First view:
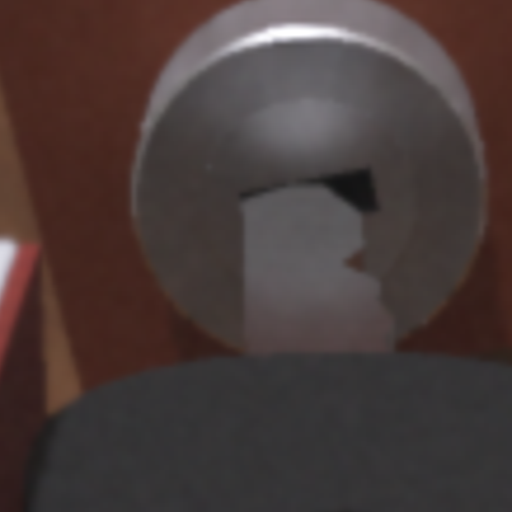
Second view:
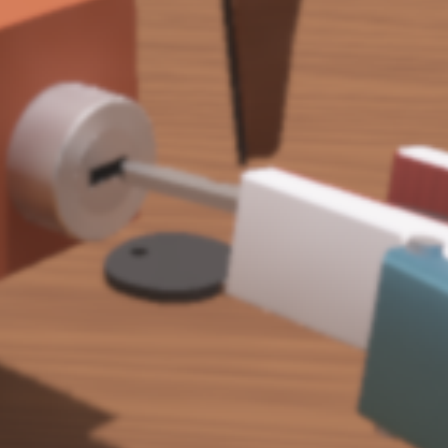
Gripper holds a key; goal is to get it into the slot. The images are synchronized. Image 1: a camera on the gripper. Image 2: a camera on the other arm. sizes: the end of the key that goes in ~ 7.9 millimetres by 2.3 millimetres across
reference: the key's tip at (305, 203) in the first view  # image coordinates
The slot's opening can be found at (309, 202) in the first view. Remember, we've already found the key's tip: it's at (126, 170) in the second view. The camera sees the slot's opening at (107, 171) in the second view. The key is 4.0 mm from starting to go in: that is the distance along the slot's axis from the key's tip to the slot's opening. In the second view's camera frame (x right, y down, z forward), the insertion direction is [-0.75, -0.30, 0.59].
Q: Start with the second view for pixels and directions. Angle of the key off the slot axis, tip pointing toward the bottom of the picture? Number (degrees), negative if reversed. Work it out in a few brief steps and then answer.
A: Tip at (126, 170)
10 mm back along its center line: (176, 183)
If it were straight, that would be at (174, 186)
The difference has a component of 3.9 px toward the top of the picture
At about 6.64 px/mm, that's 3.9 / 6.64 = 0.6 mm
Its tail end leans asin(0.6 / 10) = 3° that way, so its tip points toward the bottom of the picture
Answer: 3

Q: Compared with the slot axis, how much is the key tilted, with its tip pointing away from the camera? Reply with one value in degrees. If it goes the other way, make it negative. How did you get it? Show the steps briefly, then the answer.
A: If it were straight, the key would be seen about 50° from end-on
It's seen about 51° from end-on
Its tail end leans 51 - 50 = 1° further from the camera, so its tip points nearer to the camera
Answer: -1

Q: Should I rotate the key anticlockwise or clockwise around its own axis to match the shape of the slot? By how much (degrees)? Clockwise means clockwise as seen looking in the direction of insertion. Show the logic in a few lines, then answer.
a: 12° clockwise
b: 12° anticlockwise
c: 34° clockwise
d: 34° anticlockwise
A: Across its tip, its midline runs from (125, 177) to (127, 162)
Matched to the slot, that would run from (126, 177) to (125, 163)
So it's rolled about 12° clockwise
Answer: b

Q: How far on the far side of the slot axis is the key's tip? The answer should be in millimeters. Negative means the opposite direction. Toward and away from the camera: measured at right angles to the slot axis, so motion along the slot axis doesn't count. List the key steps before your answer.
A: The second view: tip at (126, 170), slot at (107, 171)
The first view: tip at (305, 203), slot at (309, 202)
Let g be the gap along the axis, d the offset away from the second view's camera, and s the offset downward in the second view
s ≈ -1.1 mm
In the second view it looks 2.7 mm out along the axis: 0.76 g + 0.65 d = 2.7
In the first view it looks -0.2 mm across the axis (right is positive): 0.96 d - 0.28 s = -0.2
Solving: g = 4.0 mm, d = -0.5 mm
Answer: -0.5
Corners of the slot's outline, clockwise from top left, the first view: (238, 193), (370, 166), (379, 211), (249, 237)
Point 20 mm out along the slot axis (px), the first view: (305, 316)
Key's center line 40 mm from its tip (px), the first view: (331, 441)
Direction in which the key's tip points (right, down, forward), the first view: [-0.04, -0.27, 0.96]
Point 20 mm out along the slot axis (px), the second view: (203, 204)
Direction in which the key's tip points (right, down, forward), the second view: [-0.78, -0.25, 0.57]
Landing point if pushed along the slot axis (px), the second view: (107, 163)
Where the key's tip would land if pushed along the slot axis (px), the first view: (306, 183)

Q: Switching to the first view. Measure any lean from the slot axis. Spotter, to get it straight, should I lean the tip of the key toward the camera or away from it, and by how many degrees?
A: Toward the camera, 3°
